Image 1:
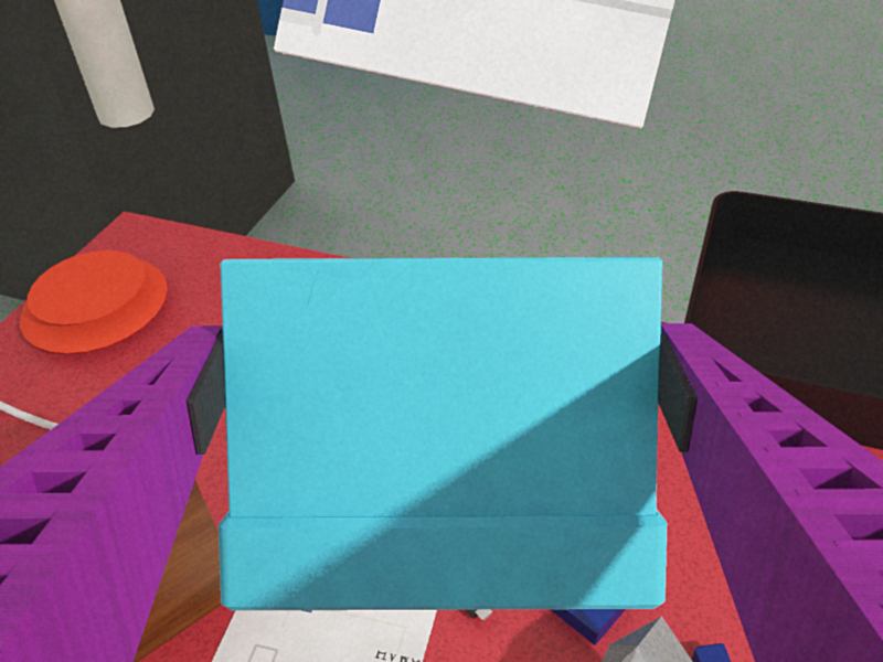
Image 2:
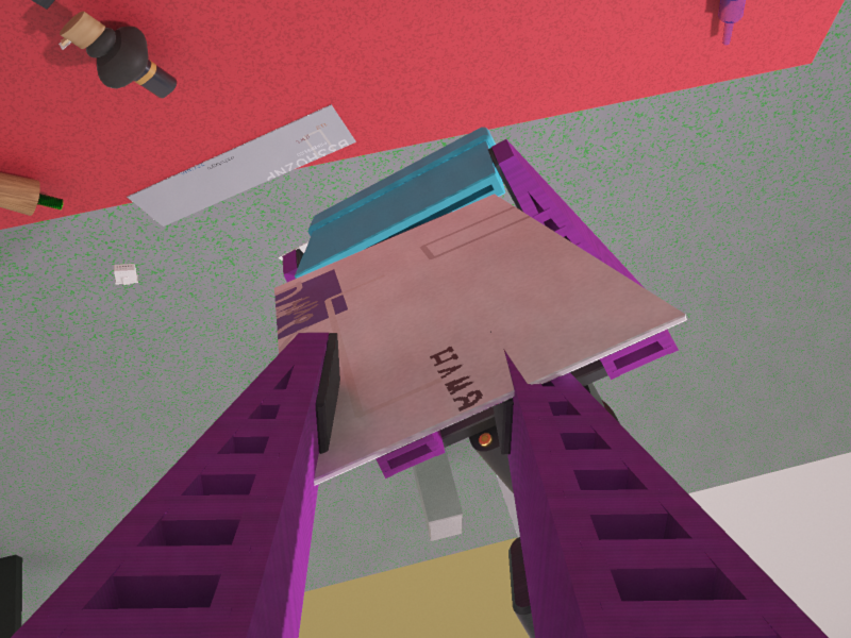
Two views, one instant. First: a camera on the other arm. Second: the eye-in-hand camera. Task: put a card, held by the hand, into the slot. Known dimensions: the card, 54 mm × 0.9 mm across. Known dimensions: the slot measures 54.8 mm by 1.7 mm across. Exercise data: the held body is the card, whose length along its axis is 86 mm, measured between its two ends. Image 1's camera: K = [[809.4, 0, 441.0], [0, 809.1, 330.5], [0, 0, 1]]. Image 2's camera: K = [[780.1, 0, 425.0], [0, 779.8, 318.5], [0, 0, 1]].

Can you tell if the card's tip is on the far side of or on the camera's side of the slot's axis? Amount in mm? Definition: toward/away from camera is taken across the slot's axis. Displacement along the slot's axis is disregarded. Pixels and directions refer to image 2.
camera's side, 7 mm
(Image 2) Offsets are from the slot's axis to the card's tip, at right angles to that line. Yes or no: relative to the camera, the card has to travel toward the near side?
No
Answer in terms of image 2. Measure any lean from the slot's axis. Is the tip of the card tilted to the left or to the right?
The tip is tilted to the left.
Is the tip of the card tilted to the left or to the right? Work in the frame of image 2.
The tip is tilted to the left.
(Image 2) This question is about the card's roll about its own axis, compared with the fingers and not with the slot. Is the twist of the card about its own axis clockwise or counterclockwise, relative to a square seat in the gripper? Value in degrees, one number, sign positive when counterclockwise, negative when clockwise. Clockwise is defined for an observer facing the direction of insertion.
21
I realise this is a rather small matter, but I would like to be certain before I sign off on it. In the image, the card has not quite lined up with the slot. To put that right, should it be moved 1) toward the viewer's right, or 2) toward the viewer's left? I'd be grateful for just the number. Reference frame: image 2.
1
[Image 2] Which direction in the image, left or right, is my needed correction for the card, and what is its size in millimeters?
Right, 3 mm
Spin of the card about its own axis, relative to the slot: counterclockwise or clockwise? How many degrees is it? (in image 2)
clockwise, 8 degrees
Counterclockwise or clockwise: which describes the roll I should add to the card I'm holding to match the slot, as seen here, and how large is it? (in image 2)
Counterclockwise, 8°.
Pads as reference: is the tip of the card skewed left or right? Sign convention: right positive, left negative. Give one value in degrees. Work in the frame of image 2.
-10
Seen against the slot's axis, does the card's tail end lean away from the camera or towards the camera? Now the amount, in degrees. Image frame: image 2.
towards, 8 degrees
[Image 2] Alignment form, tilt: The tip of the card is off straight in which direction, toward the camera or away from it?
The tip is off straight by 8° away from the camera.
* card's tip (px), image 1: (453, 88)
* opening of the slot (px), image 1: (441, 258)
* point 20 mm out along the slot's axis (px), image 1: (440, 109)
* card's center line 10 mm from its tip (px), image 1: (469, 17)
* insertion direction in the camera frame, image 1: [0.00, 0.99, 0.11]
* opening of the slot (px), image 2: (397, 235)
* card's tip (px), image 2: (385, 242)
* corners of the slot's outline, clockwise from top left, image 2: (307, 278), (489, 185), (492, 191), (310, 283)
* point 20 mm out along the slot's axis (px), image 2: (394, 264)
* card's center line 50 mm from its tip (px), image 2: (431, 312)
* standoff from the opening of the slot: 24 mm
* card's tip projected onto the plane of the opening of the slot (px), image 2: (390, 209)
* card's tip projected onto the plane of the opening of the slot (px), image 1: (454, 257)
